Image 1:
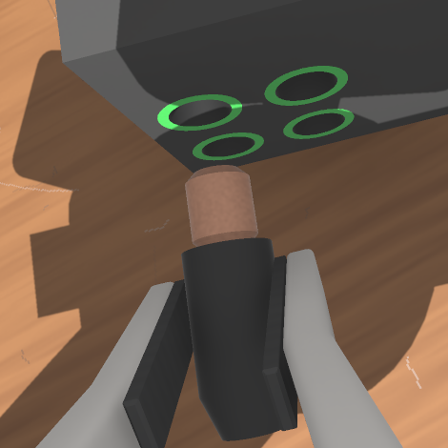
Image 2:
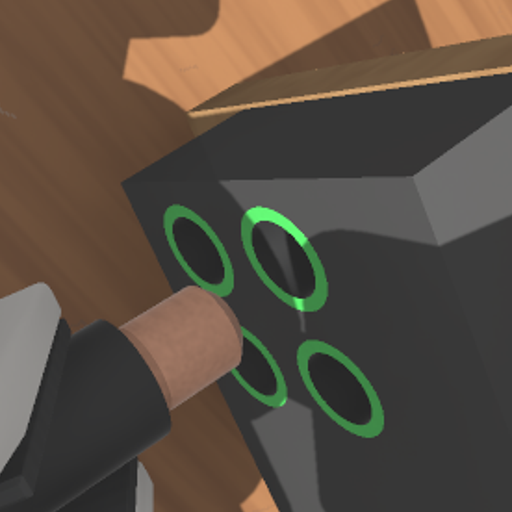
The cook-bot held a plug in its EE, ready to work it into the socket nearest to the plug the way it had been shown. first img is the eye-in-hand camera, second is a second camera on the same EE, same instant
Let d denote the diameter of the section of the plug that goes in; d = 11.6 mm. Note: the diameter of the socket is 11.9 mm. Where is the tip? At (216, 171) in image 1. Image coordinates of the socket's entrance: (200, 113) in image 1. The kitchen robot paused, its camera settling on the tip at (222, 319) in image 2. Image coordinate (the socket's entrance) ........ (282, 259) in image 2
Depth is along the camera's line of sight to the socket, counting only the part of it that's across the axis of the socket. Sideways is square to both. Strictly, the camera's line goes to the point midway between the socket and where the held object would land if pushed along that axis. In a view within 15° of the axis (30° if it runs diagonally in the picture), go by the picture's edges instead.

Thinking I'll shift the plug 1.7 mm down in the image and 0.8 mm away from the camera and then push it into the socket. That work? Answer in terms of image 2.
Not yet. That move goes the wrong way. Swing the plug's back end 3° down in the image, pivoting on its tip. Move the plug 1.7 mm up in the image and 0.8 mm away from the camera. Then push it straight in.
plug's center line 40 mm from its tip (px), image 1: (249, 402)
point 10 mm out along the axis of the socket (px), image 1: (209, 163)
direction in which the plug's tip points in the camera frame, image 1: [-0.17, -0.96, 0.23]
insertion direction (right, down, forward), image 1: [-0.21, -0.94, 0.27]
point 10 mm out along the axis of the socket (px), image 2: (226, 299)
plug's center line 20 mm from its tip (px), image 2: (88, 404)
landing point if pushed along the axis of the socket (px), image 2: (292, 268)
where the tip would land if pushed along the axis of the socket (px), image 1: (204, 109)
